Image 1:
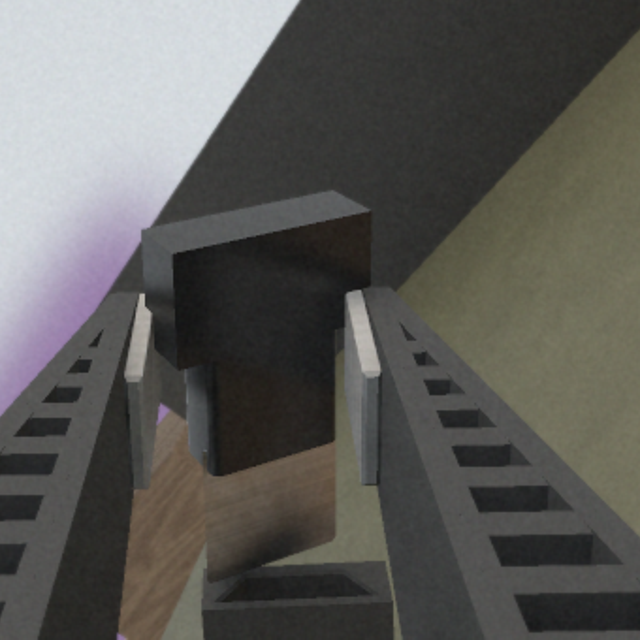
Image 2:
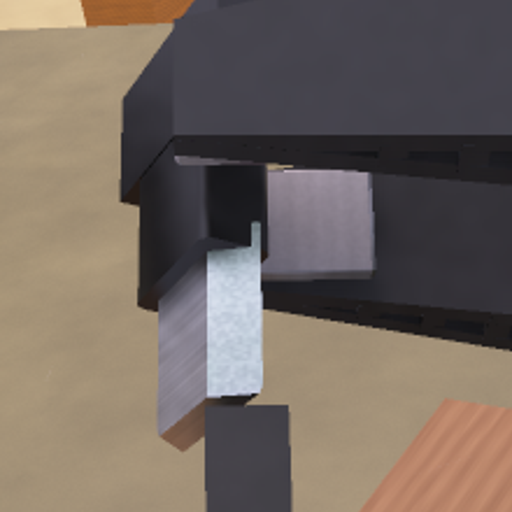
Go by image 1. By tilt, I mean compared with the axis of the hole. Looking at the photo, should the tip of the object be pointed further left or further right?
It should be pointed further right.
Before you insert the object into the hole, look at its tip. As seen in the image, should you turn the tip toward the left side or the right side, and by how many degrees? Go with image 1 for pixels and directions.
The right side, 2 degrees
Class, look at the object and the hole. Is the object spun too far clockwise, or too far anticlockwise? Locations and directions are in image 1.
anticlockwise
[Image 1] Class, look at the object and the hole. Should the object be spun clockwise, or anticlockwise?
clockwise
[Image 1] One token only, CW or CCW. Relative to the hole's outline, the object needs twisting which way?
CW
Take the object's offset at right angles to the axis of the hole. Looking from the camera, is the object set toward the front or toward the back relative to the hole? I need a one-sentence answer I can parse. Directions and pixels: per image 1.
It is set toward the back.
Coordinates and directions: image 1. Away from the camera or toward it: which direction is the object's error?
Away from the camera.
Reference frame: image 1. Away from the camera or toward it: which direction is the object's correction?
Toward the camera.
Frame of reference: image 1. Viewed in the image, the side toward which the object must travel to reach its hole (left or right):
Right
